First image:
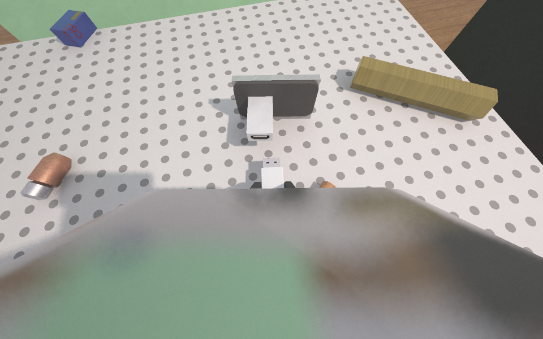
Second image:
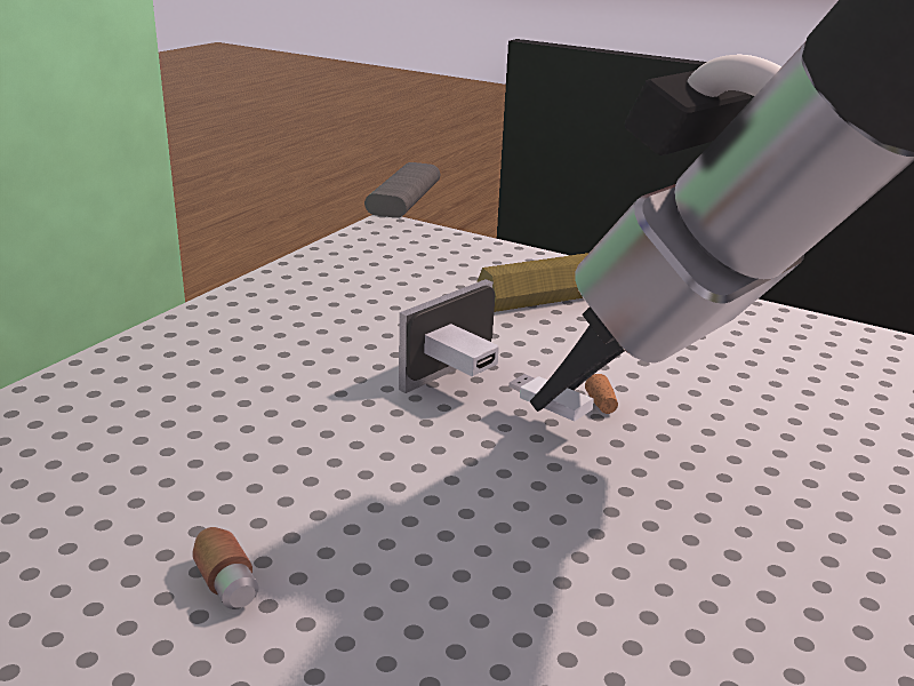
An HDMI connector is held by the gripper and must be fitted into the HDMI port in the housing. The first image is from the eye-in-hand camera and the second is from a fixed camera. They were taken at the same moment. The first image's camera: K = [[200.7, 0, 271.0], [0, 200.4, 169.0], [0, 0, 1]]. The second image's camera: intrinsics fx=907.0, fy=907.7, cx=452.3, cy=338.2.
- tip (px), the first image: [271, 159]
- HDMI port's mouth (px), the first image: [260, 137]
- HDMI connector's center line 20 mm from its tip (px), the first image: [272, 181]
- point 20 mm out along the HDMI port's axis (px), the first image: [259, 159]
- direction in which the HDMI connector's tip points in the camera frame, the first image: [-0.05, -0.91, 0.42]
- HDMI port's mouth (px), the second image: [486, 361]
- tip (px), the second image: [516, 381]
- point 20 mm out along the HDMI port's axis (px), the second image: [513, 374]
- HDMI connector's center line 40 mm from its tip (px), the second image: [575, 406]
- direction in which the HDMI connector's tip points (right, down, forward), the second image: [-0.75, -0.30, 0.59]
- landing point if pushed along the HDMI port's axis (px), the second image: [495, 371]
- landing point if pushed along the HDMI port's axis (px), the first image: [271, 143]
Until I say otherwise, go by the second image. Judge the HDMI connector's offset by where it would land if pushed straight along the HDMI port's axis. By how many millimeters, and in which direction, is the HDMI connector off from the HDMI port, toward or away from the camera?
13.0 mm away from the camera
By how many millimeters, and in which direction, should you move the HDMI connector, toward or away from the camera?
13.0 mm toward the camera
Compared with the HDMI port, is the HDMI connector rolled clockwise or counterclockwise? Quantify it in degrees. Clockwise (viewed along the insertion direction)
0°
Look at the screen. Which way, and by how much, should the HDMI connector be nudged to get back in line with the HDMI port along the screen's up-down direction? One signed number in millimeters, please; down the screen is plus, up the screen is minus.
-3.0 mm
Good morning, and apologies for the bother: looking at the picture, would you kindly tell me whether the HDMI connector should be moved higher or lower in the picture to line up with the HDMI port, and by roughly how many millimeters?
Higher, by 3.0 mm
